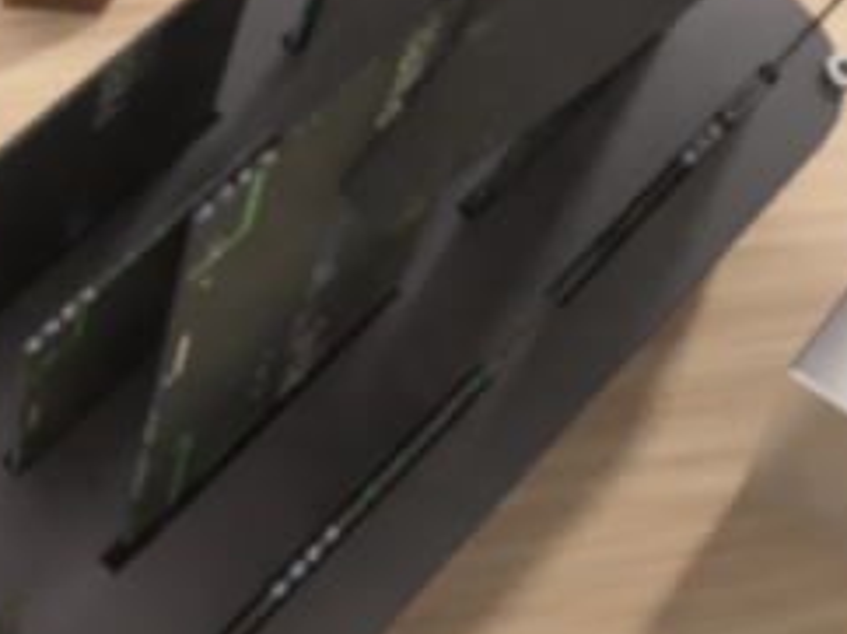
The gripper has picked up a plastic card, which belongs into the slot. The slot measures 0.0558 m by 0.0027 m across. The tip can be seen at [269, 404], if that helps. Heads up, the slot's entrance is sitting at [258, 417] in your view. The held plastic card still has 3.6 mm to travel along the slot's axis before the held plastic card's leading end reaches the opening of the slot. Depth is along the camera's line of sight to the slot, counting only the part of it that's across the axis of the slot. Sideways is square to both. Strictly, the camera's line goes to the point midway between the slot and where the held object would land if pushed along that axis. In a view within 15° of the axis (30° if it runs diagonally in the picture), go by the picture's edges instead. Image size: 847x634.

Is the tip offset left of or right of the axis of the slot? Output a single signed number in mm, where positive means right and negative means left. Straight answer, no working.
+0.4
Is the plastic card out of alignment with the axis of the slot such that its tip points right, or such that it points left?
Right
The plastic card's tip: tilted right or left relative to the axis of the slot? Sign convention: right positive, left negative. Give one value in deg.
+4
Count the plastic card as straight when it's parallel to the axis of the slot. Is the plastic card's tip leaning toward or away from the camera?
It's leaning toward the camera.
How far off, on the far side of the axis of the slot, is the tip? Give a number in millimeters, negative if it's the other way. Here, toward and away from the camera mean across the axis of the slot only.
+1.4
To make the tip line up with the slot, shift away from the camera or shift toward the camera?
Toward
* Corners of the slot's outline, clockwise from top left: [100, 559], [387, 276], [401, 289], [114, 574]
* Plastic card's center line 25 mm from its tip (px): [298, 324]
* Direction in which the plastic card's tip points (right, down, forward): [-0.23, 0.50, 0.84]
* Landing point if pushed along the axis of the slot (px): [265, 411]
